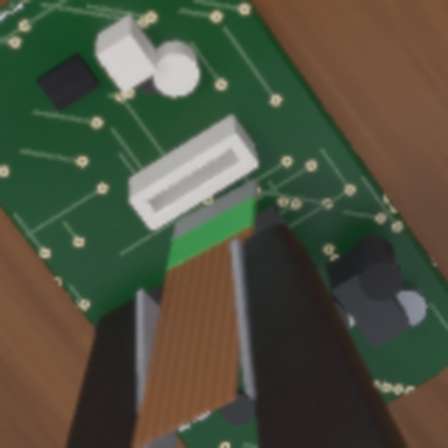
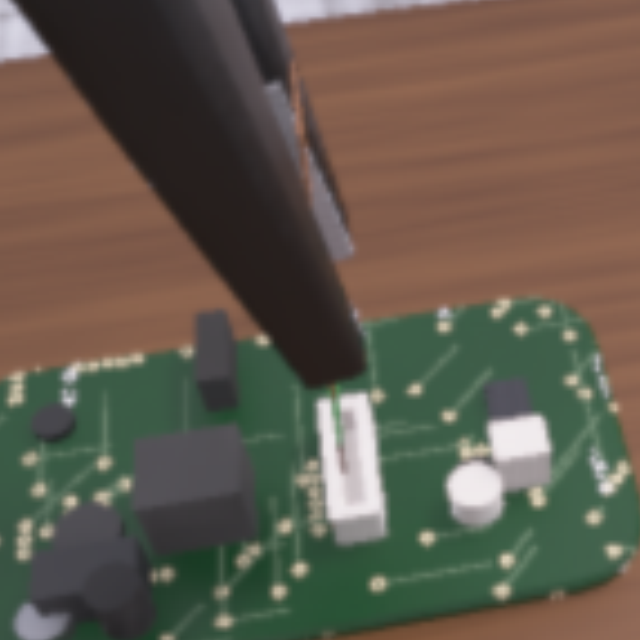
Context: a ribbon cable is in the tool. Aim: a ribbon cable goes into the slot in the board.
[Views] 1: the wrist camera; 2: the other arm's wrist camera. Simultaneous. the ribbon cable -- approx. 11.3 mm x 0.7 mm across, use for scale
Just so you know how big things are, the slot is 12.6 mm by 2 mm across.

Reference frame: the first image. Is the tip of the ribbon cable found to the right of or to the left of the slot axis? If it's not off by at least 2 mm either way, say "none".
right

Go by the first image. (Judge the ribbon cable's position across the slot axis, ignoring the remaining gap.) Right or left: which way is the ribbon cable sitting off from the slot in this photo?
right

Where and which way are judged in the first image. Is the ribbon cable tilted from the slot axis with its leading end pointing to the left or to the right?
right

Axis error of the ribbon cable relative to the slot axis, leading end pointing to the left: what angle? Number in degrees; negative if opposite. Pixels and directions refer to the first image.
-8
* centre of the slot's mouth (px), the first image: (193, 182)
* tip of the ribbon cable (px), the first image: (217, 202)
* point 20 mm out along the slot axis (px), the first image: (202, 272)
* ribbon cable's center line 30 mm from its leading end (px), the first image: (193, 360)
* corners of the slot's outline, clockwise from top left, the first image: (146, 202), (231, 149), (240, 162), (156, 214)
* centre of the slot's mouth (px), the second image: (348, 454)
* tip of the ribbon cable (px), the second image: (339, 433)
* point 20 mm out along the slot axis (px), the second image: (317, 333)
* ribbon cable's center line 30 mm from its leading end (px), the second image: (307, 189)
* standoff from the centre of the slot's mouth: 8 mm
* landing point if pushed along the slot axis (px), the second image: (350, 475)
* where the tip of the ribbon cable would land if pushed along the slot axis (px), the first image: (213, 170)

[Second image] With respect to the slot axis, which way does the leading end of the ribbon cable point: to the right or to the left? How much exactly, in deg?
left, 5°
